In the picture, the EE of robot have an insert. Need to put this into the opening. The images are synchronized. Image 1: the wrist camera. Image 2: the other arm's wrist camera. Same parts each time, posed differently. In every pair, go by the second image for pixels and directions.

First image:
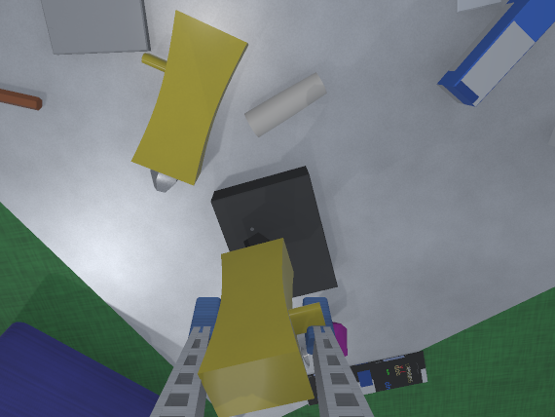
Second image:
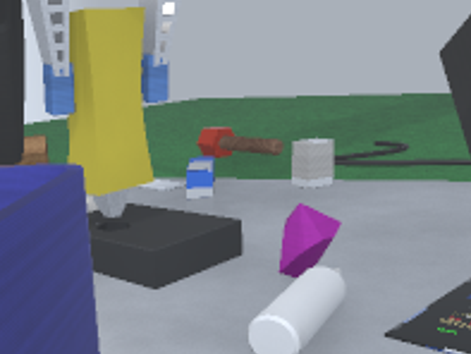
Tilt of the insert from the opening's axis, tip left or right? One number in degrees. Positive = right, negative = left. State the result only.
0
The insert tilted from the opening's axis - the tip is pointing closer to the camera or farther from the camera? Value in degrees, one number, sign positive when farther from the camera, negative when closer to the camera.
0

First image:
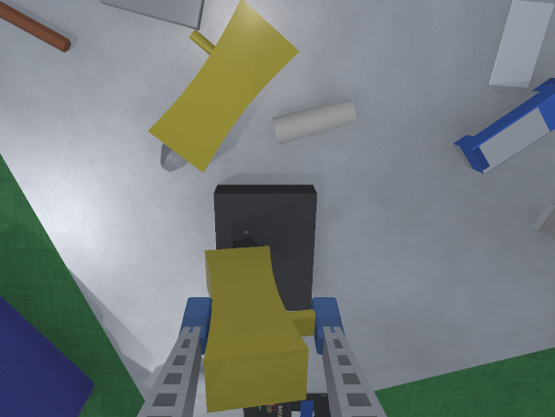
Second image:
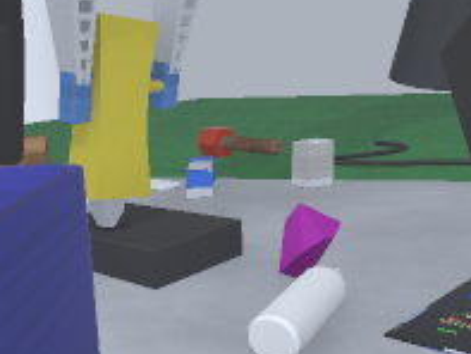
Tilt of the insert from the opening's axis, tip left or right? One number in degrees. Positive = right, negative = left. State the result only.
-6
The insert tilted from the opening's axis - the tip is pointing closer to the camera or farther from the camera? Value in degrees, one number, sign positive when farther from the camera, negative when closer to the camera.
-6

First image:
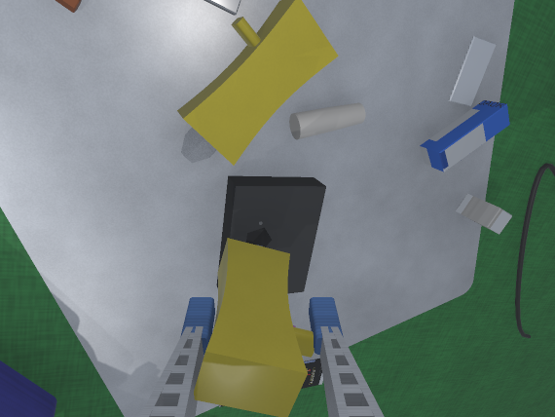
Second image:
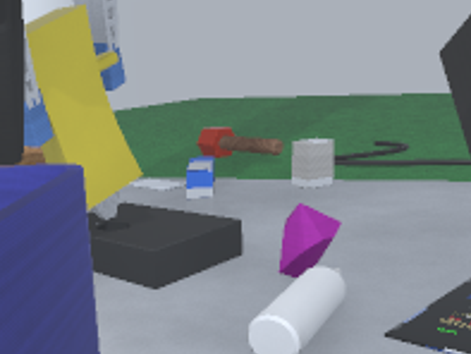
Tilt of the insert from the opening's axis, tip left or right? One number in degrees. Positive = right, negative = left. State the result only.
14
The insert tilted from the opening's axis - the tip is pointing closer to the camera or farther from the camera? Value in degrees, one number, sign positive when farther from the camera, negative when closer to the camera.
14

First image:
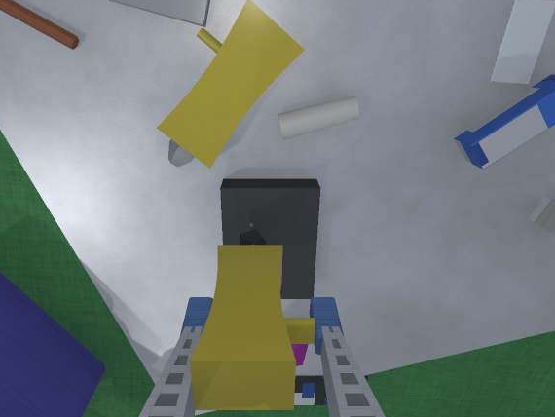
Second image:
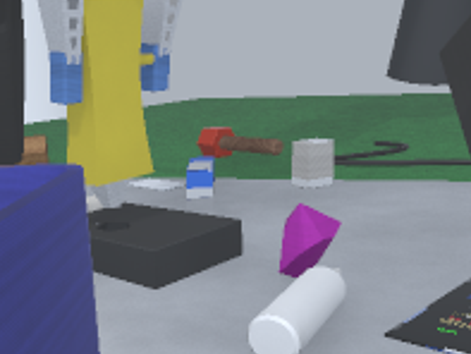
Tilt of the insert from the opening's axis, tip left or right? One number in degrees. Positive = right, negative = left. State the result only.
0
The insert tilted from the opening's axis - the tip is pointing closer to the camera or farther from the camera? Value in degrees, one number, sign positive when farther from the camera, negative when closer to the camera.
0
